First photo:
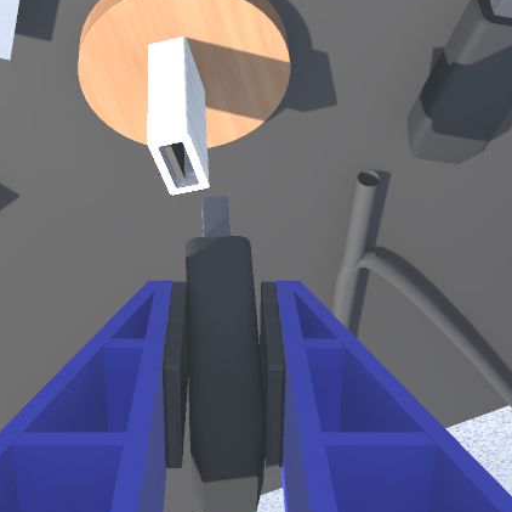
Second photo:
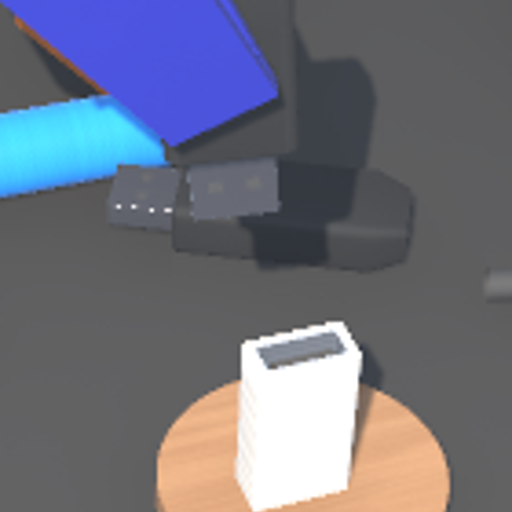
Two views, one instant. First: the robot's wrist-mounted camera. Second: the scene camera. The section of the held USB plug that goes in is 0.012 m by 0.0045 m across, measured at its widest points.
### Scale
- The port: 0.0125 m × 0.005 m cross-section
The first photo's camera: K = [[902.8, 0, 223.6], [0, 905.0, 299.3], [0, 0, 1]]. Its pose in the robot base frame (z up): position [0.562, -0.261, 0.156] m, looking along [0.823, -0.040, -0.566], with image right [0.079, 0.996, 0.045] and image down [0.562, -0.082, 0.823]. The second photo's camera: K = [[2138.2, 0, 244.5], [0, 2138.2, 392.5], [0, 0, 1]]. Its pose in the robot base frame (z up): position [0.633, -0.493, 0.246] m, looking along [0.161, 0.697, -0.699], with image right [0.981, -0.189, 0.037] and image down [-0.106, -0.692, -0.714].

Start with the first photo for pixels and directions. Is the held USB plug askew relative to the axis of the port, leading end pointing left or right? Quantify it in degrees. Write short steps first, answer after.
Leading end at [215, 221]
50 mm back along its center line: [229, 480]
If it were straight, that would be at [229, 495]
The difference has a component of 0.2 px left
At about 7.18 px/mm, that's 0.2 / 7.18 = 0.0 mm
Its rear end leans asin(0.0 / 50) = 0° that way
Final answer: 0°
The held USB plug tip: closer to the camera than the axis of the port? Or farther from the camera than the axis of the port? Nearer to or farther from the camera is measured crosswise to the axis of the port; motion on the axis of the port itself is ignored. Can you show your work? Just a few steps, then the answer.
The first photo: leading end at [215, 221], port at [179, 165]
The second photo: leading end at [235, 206], port at [301, 350]
Let g be the gap along the axis, d the offset away from the first photo's camera, and s the offset to the right in the first photo
s ≈ 6.2 mm
In the first photo it looks 9.5 mm out along the axis: 0.73 g + 0.68 d - 0.02 s = 9.5
In the second photo it looks -10.8 mm across the axis (right is positive): 0.98 d - 0.18 s = -10.8
Solving: g = 22.4 mm, d = -9.9 mm
Final answer: Closer
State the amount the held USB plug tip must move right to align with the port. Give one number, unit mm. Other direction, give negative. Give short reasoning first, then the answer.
Leading end at [215, 221], port at [179, 165]
Gap along the axis ≈ 22.3 mm
Pushed straight in, it lands at [210, 128]
Its miss has a component of 32.7 px right
Scale that way ≈ 5.23 px/mm
Offset = 32.7 / 5.23 = 6.3 mm
Final answer: -6.3
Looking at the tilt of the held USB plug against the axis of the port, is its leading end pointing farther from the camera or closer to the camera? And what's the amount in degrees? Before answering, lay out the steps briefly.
Leading end at [215, 221]
50 mm back along its center line: [229, 480]
If it were straight, that would be at [229, 495]
The difference has a component of 13.1 px closer to the camera
At about 2.85 px/mm, that's 13.1 / 2.85 = 4.6 mm
Its rear end leans asin(4.6 / 50) = 5° that way, so its leading end points farther from the camera
Final answer: Farther, 5°
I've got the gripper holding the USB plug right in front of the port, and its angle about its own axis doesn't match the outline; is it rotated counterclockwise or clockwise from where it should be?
It's rotated 14° clockwise from where it should be.
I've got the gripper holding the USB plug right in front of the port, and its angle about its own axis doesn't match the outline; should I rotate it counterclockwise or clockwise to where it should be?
Rotate it 14° counterclockwise.
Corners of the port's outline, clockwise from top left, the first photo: [157, 146], [182, 141], [199, 183], [176, 188]
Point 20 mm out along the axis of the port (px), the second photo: [309, 245]
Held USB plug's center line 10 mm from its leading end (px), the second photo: [230, 150]
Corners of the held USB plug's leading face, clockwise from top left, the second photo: [190, 201], [275, 191], [279, 212], [193, 221]
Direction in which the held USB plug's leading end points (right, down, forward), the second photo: [0.05, 0.71, 0.71]
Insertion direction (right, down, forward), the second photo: [-0.04, 0.71, 0.70]
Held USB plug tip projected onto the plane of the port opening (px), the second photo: [229, 324]
